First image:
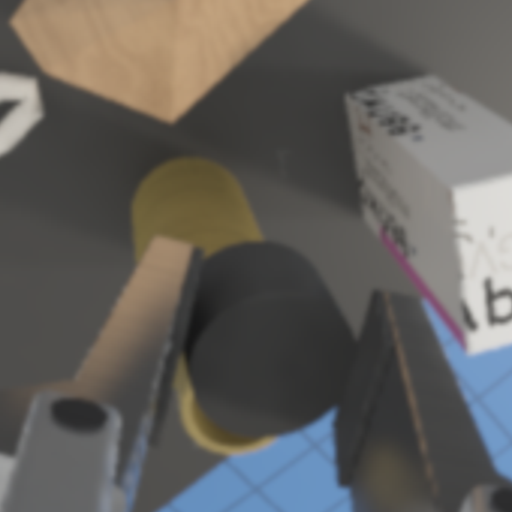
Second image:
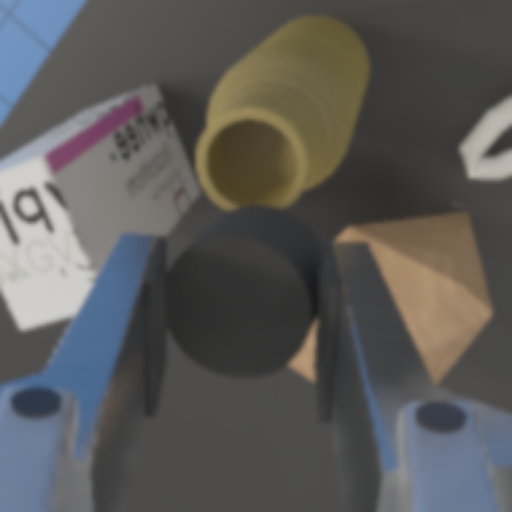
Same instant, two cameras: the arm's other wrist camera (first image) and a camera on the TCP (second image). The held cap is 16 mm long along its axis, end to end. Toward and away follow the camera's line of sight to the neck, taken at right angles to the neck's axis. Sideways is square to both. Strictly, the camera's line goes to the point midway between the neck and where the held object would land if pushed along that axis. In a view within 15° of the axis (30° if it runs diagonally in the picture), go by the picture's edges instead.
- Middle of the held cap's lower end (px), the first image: [251, 310]
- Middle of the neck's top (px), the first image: [239, 407]
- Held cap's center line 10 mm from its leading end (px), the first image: [265, 346]
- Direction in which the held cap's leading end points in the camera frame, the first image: [-0.21, -0.31, 0.93]
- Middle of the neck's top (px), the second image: [251, 164]
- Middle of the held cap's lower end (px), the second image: [261, 271]
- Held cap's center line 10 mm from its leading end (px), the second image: [244, 295]
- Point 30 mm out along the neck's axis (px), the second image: [204, 234]
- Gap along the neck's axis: 1.8 mm
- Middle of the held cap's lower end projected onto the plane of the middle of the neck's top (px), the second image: [263, 266]
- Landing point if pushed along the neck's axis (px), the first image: [249, 305]

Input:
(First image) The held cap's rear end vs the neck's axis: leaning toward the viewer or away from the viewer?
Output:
Away

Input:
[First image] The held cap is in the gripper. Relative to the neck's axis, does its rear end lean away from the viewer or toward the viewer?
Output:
Away

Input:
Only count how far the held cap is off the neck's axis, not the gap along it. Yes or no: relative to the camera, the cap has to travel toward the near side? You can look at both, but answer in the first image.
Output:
No

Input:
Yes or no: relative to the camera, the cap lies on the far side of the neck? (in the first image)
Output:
No

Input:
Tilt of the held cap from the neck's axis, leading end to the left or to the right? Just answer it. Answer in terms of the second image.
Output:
Right

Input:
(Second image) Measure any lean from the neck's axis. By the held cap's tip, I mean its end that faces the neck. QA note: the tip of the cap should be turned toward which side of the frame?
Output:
Left

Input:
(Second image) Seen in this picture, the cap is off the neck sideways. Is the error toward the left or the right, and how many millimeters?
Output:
Toward the right, 8.9 mm

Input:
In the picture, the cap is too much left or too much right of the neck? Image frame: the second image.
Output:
Too much right
